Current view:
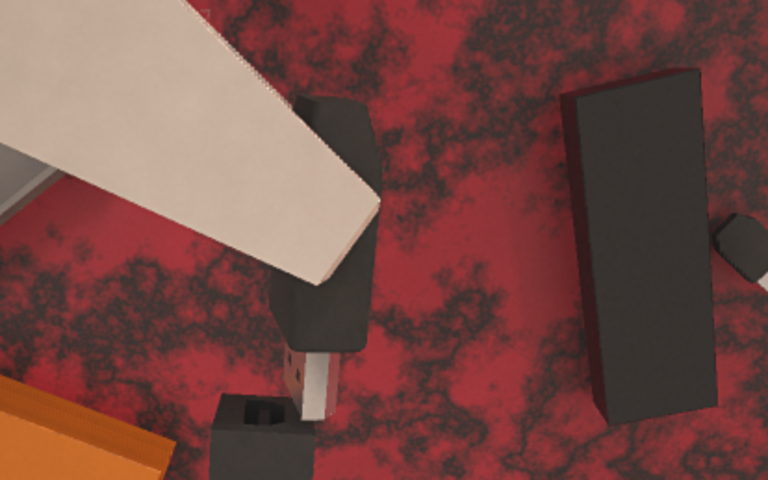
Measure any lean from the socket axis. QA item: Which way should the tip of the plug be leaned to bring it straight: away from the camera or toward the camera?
The tip should be leaned 10° toward the camera.

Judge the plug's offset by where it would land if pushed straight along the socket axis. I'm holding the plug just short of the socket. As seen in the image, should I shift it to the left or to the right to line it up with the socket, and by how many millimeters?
To the left, 5.6 mm

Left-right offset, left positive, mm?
-5.6 mm

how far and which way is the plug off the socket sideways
5.6 mm right

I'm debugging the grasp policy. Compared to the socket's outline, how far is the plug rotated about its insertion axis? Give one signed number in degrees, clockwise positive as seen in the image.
-9°

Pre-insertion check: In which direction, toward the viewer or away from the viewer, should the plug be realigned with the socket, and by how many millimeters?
Away from the viewer, 1.9 mm
